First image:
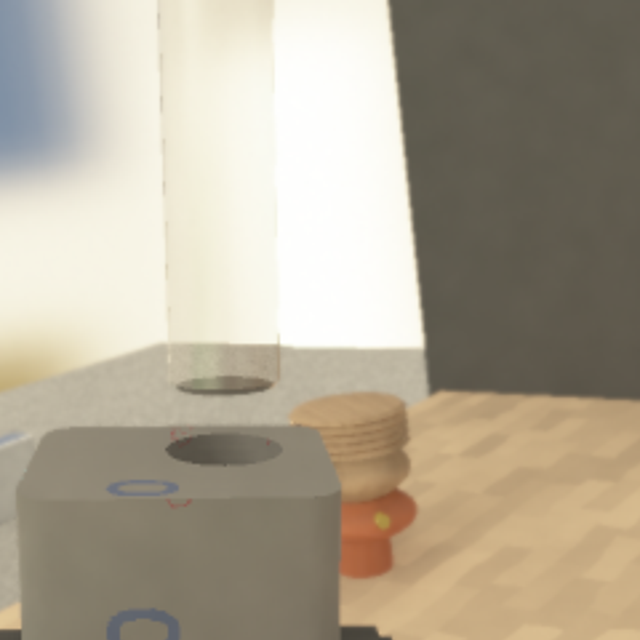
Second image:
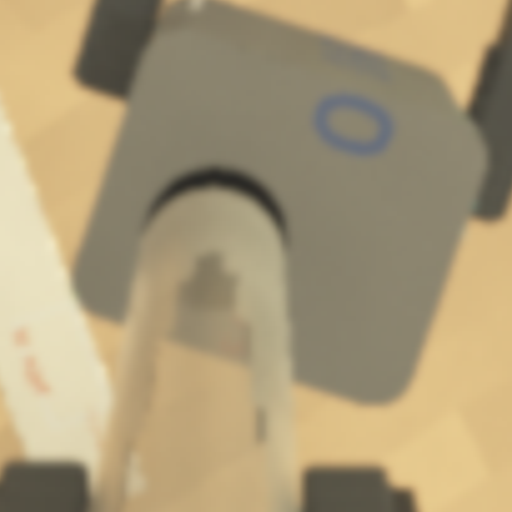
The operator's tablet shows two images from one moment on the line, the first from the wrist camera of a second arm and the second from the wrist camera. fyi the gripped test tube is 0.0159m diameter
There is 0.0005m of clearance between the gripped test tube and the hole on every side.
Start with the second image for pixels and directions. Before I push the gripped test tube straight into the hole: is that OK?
Yes. It's lined up and straight, so push it straight in.
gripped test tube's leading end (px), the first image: [224, 385]
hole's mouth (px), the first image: [224, 448]
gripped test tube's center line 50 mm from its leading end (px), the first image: [215, 26]
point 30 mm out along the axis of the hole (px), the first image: [223, 241]
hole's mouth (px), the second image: [215, 238]
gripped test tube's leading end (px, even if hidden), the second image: [211, 257]
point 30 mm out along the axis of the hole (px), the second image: [208, 302]
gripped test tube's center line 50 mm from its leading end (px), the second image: [202, 404]
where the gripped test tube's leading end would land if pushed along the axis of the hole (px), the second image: [213, 239]
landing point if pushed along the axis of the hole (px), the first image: [225, 448]
